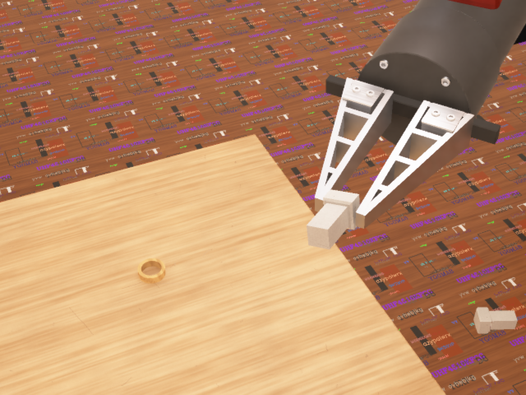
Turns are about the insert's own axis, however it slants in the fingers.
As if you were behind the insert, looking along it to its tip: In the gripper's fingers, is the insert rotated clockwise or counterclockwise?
Clockwise
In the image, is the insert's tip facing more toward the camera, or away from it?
Toward
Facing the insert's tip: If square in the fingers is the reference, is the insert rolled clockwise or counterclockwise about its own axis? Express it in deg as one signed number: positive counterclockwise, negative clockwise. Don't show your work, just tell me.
11.3
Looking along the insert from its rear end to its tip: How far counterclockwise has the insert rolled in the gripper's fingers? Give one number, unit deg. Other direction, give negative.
-11.3
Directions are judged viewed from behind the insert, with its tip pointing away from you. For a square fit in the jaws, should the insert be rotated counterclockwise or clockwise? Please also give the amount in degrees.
Counterclockwise, 11.3°
